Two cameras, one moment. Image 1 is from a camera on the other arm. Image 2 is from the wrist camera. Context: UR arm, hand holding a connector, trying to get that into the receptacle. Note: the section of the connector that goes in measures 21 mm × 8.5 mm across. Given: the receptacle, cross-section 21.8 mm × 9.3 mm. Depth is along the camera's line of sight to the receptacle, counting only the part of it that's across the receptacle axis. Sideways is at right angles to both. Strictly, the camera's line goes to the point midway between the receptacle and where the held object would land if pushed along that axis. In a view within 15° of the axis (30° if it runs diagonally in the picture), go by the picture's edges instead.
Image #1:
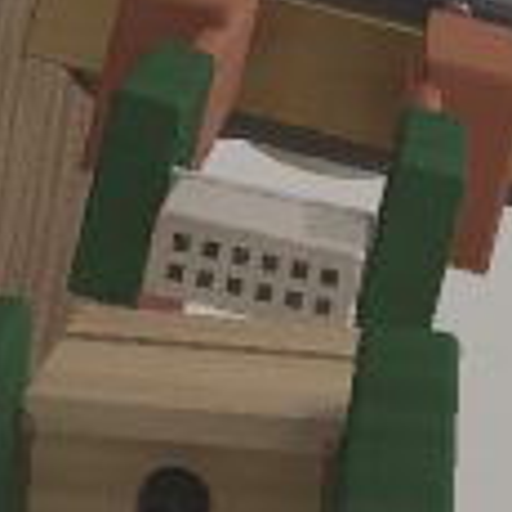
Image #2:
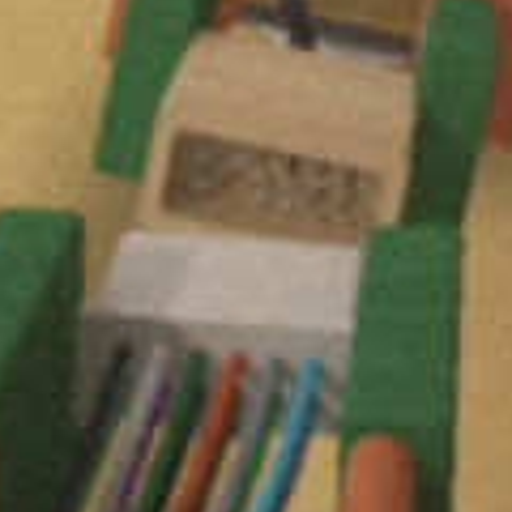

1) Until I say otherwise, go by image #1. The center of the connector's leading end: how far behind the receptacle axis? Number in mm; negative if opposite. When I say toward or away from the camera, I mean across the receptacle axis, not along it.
-3
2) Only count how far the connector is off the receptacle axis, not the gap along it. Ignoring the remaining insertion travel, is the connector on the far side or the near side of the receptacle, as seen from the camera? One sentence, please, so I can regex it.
It is on the near side.
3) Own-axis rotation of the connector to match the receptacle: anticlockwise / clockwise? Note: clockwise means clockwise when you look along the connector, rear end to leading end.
Clockwise
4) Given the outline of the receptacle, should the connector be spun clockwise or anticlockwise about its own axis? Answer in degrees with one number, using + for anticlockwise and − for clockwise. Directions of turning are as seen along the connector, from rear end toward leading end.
-9
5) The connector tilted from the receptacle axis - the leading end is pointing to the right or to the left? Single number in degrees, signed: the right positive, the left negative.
1
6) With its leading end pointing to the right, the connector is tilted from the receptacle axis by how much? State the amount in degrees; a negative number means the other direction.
1
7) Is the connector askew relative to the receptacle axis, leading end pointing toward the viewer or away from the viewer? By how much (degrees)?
Away, 1°
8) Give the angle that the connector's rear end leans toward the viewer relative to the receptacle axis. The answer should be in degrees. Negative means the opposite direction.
1
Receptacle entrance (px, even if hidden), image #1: [216, 391]
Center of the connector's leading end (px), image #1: [251, 274]
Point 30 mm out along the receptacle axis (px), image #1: [256, 288]
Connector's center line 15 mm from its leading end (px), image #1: [267, 231]
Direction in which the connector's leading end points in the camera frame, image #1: [-0.06, 0.04, -1.00]
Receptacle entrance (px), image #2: [272, 193]
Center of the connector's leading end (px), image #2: [243, 283]
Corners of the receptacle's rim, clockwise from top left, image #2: [174, 126], [388, 174], [369, 259], [157, 212]
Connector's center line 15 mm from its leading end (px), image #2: [217, 373]
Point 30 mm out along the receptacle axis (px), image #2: [226, 349]
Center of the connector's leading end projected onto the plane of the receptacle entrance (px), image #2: [277, 165]
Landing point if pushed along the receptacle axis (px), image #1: [219, 356]
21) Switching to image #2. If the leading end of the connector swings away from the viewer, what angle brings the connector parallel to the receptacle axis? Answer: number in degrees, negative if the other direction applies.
-1
